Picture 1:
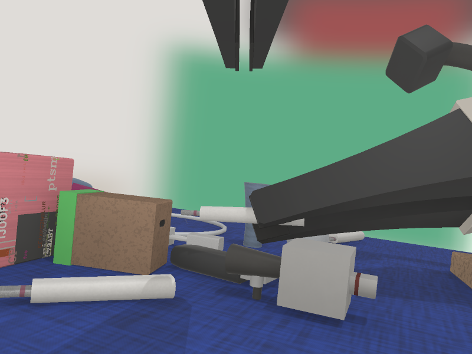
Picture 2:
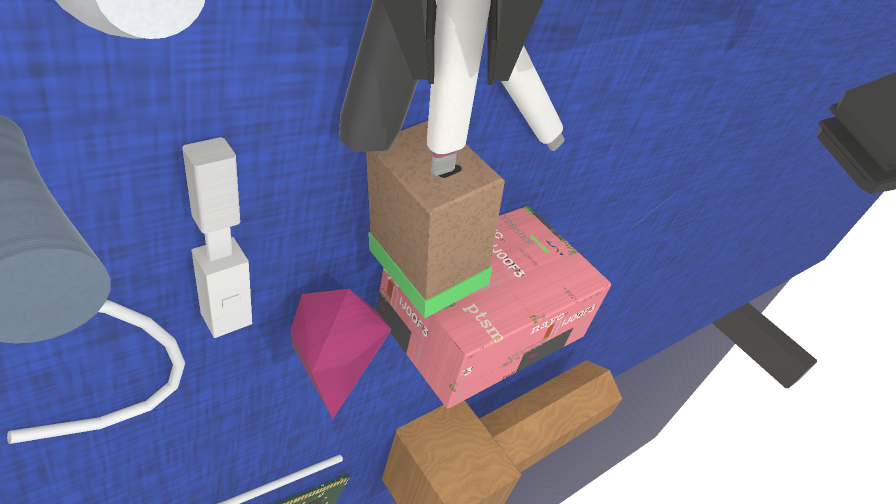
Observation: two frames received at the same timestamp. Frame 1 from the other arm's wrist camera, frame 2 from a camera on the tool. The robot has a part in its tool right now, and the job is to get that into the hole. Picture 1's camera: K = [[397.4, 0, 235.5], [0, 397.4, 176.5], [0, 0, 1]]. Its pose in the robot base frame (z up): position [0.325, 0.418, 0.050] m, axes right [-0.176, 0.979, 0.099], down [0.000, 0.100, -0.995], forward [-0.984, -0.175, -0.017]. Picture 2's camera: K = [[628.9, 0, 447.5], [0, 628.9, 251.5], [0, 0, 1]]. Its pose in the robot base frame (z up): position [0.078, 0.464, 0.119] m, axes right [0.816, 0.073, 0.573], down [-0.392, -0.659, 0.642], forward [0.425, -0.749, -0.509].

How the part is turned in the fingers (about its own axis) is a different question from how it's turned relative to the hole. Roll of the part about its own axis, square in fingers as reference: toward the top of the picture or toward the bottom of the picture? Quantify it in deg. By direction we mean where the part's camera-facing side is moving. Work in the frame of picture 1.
down, 29 degrees
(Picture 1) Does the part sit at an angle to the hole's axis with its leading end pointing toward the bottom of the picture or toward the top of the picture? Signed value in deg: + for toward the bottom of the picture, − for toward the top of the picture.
4
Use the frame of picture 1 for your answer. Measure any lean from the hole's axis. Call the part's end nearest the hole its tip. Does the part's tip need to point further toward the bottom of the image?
No
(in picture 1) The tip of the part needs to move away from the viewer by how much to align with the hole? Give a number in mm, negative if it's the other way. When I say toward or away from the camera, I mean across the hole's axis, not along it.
-5.5
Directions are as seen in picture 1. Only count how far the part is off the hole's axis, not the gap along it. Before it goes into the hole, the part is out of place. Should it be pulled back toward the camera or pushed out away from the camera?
Pulled back
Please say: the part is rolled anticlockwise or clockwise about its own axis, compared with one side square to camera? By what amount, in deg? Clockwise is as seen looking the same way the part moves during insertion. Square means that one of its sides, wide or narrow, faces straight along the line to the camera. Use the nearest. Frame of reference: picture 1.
Unclear from this view: probably between 6 degrees clockwise and 29 degrees anticlockwise. A closer look or another angle would help.
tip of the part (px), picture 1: [182, 212]
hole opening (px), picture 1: [162, 223]
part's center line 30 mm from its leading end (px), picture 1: [247, 215]
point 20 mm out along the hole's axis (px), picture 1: [205, 228]
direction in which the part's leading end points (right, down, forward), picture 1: [-0.99, -0.03, 0.15]
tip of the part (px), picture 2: [442, 170]
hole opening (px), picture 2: [449, 171]
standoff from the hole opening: 7.1 mm
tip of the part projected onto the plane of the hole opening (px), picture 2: [441, 191]
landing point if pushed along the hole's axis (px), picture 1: [167, 210]
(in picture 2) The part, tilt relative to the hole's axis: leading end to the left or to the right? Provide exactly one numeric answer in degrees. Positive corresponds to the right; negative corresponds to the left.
-2
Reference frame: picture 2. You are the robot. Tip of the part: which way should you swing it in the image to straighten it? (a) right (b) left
a
